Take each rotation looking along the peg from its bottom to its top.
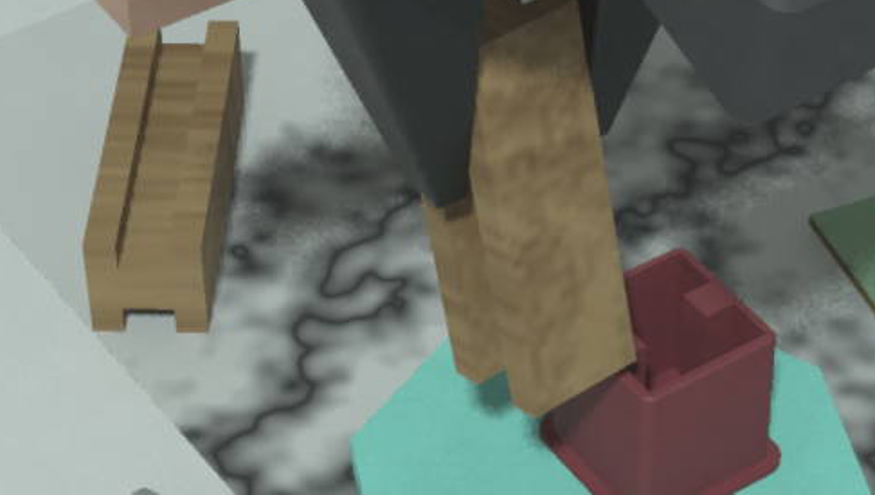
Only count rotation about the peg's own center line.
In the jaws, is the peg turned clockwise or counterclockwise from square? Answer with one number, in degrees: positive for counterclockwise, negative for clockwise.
-5
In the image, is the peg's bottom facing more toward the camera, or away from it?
away
